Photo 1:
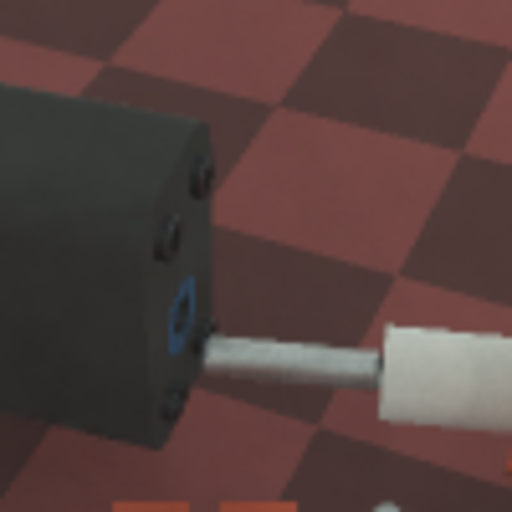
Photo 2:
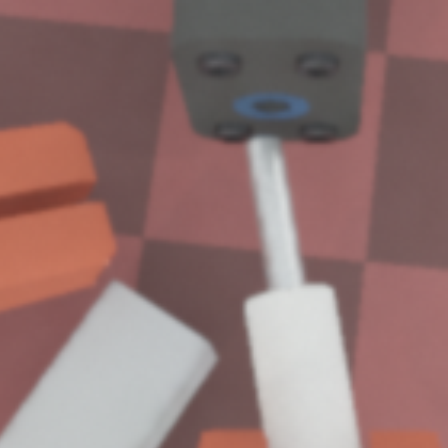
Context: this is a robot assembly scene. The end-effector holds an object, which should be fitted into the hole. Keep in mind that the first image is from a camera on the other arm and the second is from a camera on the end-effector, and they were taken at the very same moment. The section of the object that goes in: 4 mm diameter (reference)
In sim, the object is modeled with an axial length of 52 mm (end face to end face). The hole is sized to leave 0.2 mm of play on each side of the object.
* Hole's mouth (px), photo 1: (181, 315)
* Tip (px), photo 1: (202, 354)
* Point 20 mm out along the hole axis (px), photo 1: (377, 358)
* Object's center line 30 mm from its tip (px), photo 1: (505, 384)
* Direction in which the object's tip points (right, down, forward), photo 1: [-0.99, -0.08, 0.12]
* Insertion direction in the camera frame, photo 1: [-0.95, -0.18, 0.26]
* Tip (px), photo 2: (262, 138)
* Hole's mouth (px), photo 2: (271, 106)
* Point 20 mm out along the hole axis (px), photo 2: (267, 288)
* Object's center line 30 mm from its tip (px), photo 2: (307, 410)
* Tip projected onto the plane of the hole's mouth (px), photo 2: (263, 117)
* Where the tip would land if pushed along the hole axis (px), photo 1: (179, 349)
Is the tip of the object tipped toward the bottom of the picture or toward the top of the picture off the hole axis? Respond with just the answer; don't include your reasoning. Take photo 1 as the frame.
Down
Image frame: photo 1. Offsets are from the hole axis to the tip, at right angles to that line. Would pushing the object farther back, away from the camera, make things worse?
Yes
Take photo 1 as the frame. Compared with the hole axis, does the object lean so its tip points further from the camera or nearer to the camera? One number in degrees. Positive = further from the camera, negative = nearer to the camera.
-7
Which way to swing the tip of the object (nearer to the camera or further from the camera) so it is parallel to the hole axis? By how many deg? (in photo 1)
Further, 7 degrees
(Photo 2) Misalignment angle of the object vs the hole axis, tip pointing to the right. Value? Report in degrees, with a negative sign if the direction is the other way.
-10
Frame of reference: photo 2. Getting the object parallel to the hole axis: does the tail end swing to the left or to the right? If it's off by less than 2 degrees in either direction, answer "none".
Left
